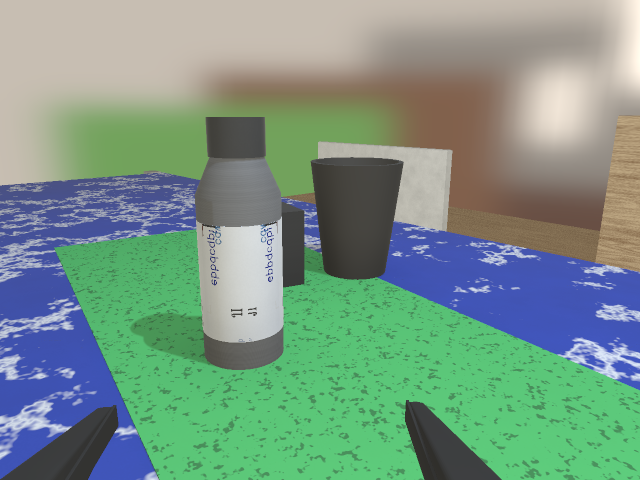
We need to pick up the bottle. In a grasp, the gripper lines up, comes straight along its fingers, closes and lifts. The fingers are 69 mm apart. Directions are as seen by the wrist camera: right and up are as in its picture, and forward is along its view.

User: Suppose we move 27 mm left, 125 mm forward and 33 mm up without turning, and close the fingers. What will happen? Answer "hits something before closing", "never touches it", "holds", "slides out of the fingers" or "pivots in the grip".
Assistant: holds
